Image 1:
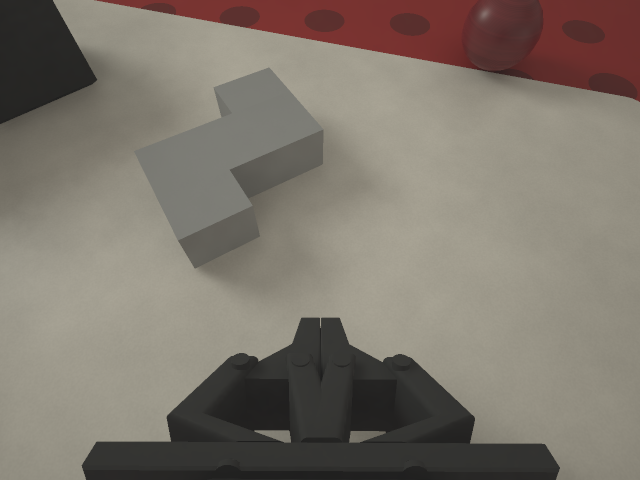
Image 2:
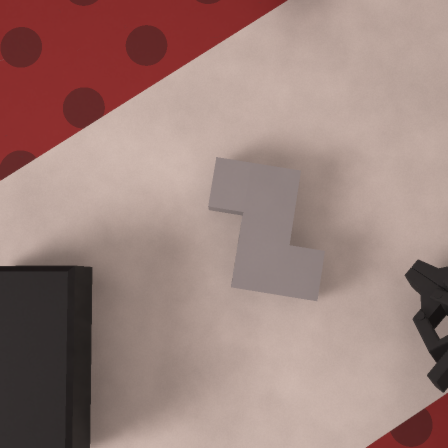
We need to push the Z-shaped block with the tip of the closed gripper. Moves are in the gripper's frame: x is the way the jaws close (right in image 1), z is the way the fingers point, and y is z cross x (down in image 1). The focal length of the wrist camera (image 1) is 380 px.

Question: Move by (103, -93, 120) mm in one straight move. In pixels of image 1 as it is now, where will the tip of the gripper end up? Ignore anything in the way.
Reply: (518, 51)

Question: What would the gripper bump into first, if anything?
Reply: The ball
